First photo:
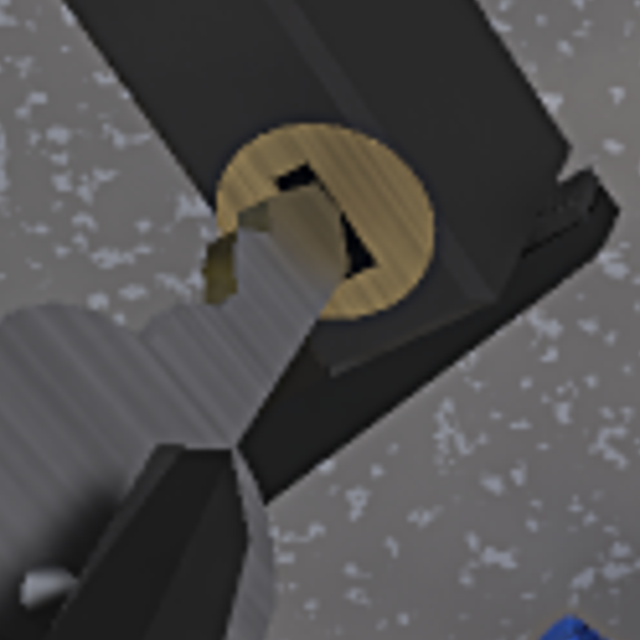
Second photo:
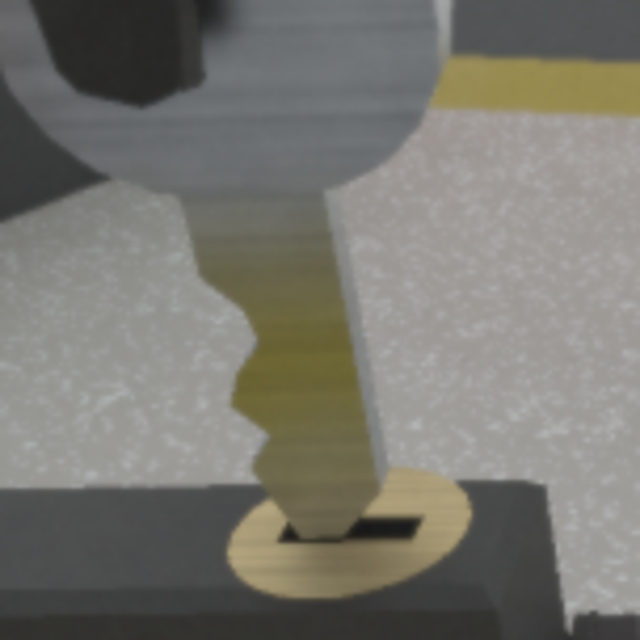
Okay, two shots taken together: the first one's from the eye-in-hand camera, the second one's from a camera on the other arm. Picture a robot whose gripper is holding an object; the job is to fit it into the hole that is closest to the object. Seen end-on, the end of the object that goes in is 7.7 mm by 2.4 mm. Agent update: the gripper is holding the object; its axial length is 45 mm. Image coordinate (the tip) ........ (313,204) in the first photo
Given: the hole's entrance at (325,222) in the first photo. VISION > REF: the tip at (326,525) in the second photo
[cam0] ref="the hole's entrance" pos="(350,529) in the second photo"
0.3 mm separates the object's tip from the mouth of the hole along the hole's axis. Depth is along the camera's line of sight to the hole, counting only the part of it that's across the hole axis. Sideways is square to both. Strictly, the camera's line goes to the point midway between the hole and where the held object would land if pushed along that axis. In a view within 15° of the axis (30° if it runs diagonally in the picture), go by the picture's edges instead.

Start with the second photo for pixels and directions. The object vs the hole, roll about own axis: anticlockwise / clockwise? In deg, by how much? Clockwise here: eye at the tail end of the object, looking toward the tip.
3 deg anticlockwise

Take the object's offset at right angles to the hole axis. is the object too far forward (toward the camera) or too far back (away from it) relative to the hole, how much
too far back, 0.7 mm

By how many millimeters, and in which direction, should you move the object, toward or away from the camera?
0.7 mm toward the camera

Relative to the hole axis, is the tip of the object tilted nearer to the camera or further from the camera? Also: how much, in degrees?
4 deg further

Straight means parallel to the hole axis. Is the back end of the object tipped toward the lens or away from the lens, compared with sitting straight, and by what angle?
Toward the lens, 4°

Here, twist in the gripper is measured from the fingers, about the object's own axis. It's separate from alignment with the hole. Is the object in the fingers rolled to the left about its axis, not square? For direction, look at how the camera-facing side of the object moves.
No

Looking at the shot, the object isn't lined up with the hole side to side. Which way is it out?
Left

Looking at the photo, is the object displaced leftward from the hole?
Yes
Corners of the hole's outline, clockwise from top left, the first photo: (271,179), (308,161), (378,264), (342,280)
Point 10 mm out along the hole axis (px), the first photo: (275,298)
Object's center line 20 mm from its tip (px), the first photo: (190,381)
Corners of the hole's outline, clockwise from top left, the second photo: (290,517), (425,515), (413,541), (275,543)
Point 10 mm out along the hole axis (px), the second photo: (321,379)
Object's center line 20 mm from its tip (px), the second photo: (264,224)
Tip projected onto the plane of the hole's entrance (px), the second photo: (327,528)
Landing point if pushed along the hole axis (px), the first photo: (314,202)

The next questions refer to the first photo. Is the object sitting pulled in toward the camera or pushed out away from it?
Pulled in toward the camera, 0.8 mm.

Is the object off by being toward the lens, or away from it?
Toward the lens, 0.8 mm.
